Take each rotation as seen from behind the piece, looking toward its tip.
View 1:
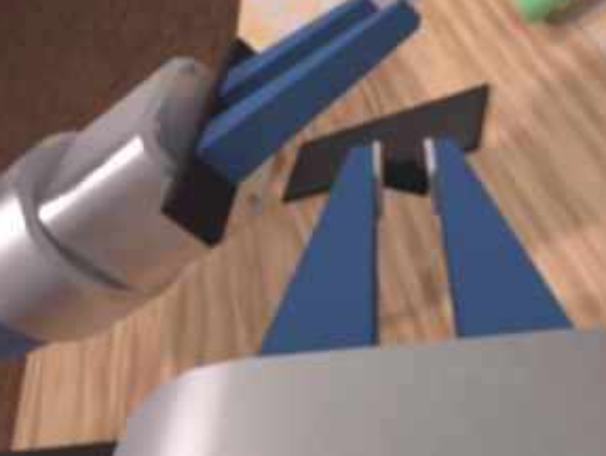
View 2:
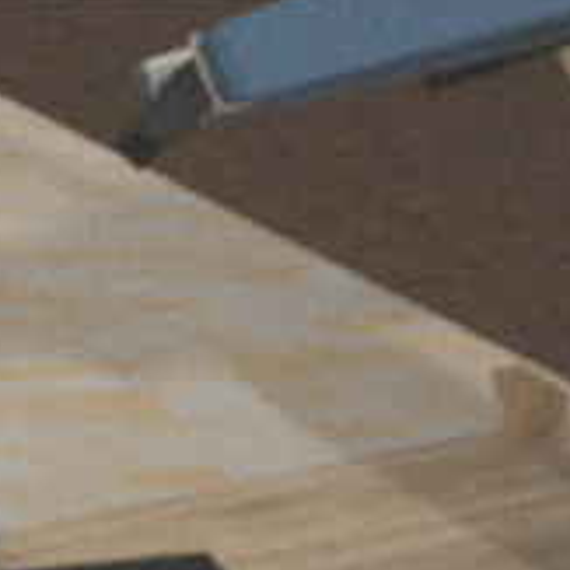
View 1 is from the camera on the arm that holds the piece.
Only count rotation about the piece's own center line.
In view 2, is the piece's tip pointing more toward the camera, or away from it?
Toward

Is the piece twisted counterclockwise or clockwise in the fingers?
Clockwise
